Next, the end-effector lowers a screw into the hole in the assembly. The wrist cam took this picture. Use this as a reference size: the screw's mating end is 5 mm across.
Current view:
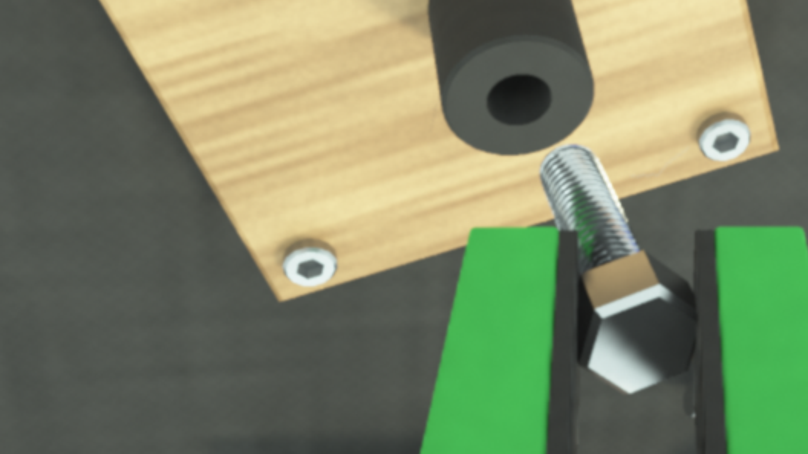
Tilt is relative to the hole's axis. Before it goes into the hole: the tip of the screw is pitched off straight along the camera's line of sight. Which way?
Away from the lens

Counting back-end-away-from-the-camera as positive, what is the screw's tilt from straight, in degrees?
-10.2 degrees

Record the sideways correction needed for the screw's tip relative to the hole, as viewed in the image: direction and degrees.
Right, 5.1°

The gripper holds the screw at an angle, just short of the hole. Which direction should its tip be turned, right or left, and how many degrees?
Right, 5.1 degrees

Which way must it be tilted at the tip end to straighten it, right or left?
right

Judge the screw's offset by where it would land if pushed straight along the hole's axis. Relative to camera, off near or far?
Near

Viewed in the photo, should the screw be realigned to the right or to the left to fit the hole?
Left

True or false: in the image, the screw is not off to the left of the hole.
True
